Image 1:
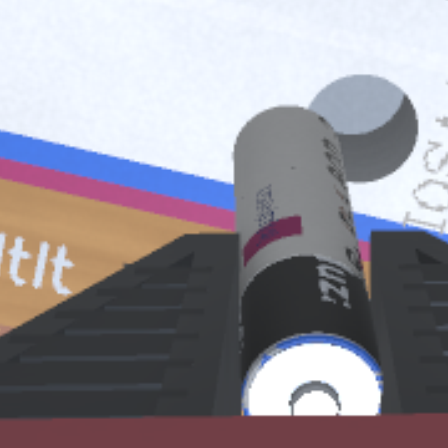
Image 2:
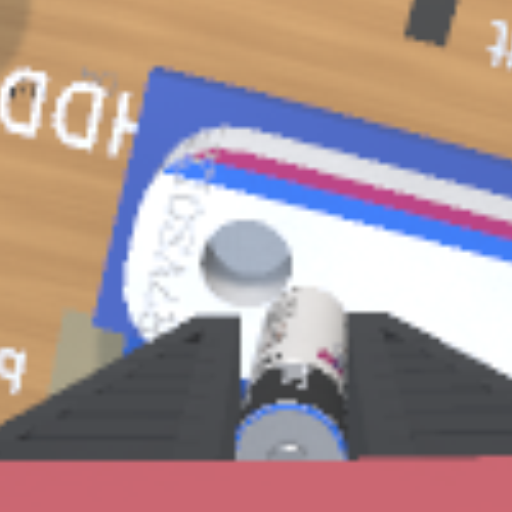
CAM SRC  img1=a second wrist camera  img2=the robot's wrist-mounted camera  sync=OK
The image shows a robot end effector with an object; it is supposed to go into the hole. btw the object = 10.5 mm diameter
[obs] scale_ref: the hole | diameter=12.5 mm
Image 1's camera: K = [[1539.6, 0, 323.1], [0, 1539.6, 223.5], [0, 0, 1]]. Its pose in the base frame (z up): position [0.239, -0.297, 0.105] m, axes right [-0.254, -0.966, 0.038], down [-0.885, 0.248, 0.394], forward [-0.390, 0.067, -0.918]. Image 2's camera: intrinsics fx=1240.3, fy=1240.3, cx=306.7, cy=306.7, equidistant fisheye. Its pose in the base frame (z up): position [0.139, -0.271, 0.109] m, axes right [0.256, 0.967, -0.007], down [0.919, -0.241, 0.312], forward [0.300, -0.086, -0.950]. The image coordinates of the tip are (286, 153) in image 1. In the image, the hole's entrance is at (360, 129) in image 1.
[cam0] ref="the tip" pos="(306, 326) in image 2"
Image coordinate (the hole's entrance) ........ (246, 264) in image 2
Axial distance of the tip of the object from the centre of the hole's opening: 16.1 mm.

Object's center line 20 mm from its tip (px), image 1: (297, 247)
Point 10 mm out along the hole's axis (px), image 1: (366, 162)
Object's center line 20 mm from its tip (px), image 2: (299, 376)
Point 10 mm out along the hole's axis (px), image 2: (242, 285)
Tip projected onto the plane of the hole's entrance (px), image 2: (306, 287)
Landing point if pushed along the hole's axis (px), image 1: (284, 100)
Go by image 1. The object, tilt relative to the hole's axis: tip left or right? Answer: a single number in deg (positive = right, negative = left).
-1
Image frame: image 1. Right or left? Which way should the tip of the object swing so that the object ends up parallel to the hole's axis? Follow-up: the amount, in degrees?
1 degree right
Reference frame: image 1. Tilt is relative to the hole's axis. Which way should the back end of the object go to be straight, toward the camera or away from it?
Toward the camera, by 3°.
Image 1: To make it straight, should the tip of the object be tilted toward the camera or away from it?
The tip should be tilted 3° away from the camera.
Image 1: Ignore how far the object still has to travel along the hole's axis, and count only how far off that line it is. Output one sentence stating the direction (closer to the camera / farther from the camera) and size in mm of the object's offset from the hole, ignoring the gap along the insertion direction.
The object is 4 mm closer to the camera.
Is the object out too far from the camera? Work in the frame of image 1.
No
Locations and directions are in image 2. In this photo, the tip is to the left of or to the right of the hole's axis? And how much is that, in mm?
9 mm right
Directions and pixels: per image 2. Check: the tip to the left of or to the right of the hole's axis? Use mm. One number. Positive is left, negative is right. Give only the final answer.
-9
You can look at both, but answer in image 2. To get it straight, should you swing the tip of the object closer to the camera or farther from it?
closer
